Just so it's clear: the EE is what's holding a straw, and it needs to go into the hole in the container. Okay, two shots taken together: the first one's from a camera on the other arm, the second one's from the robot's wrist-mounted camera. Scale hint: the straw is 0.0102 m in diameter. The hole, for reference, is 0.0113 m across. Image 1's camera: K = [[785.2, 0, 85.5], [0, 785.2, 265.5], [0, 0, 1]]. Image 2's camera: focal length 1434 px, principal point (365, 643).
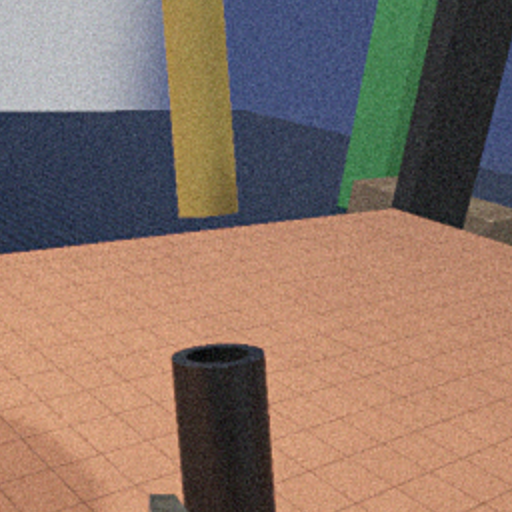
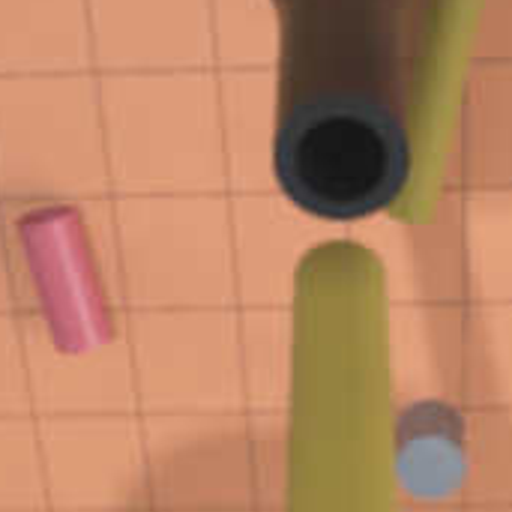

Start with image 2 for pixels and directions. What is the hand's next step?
It's lined up and straight, so guide it straight in.
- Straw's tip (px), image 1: (208, 213)
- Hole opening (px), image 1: (217, 354)
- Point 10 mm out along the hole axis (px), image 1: (213, 300)
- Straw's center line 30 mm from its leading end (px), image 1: (195, 38)
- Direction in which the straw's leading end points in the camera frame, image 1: [0.10, 0.99, 0.13]
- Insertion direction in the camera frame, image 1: [0.10, 0.99, 0.13]
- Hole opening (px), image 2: (341, 160)
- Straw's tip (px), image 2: (340, 280)
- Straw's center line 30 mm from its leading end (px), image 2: (341, 463)
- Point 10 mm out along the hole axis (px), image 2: (341, 205)
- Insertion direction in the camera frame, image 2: [-0.01, -0.75, 0.66]
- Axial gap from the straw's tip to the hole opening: 2.54 cm
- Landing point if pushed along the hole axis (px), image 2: (340, 157)
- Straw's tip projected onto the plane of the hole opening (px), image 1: (219, 354)

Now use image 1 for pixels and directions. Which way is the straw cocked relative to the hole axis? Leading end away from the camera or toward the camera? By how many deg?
Away, 0.1°
